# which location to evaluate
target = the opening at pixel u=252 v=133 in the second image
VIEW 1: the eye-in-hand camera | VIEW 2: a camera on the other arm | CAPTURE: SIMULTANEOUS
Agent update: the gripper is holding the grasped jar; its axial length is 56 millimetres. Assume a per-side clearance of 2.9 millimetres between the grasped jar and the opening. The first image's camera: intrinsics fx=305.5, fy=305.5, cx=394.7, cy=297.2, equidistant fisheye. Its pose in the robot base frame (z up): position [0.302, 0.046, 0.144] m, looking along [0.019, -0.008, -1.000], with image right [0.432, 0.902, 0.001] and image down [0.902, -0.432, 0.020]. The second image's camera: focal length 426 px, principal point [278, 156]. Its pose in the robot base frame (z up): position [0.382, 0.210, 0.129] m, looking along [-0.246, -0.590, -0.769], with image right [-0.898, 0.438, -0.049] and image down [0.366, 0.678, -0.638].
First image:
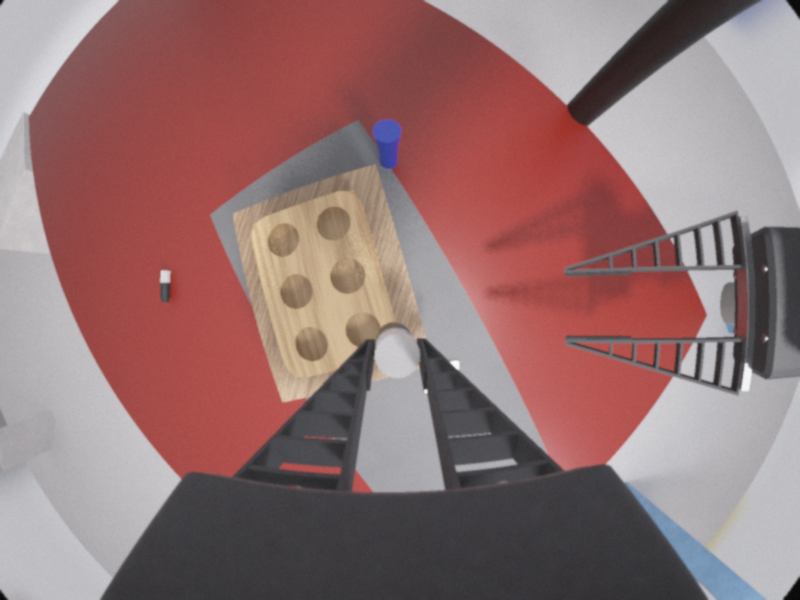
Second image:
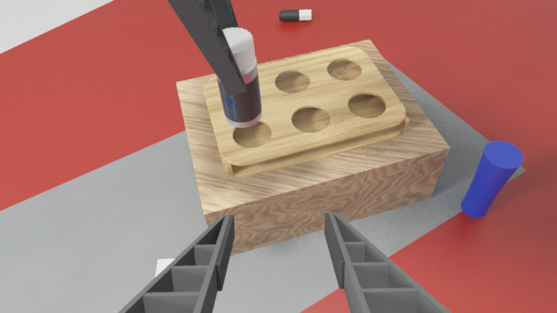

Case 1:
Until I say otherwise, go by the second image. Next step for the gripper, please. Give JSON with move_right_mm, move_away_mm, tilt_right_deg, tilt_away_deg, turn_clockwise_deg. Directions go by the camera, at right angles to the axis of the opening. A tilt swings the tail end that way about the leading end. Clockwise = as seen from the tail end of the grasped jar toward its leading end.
{"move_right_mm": 3.6, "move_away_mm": 23.9, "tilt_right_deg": 0, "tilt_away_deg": 2, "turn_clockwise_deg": 0}
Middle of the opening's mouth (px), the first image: [363, 330]
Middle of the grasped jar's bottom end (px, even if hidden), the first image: [393, 338]
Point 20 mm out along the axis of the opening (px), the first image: [360, 333]
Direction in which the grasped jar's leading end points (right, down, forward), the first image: [-0.04, -0.02, 1.00]
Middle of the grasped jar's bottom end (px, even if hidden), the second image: [244, 116]
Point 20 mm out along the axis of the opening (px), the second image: [249, 113]
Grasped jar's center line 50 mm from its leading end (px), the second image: [233, 49]
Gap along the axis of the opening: 41.3 mm
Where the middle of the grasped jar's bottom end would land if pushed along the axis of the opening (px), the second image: [250, 159]
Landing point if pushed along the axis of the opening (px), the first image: [393, 330]
